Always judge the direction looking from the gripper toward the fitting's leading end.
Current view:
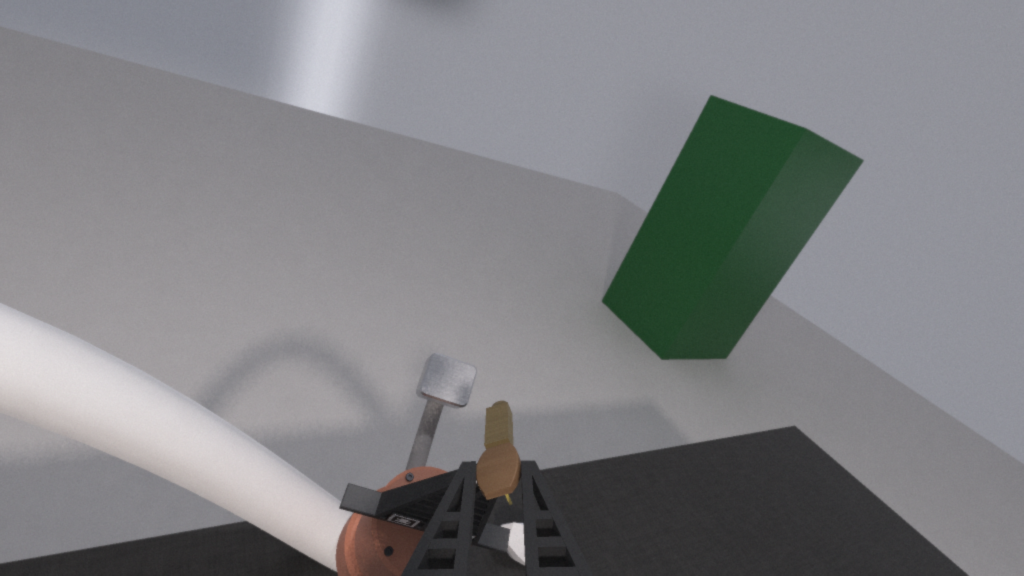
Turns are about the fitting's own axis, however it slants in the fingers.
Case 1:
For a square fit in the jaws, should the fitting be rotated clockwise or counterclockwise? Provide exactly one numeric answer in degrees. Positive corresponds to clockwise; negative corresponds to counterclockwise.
18
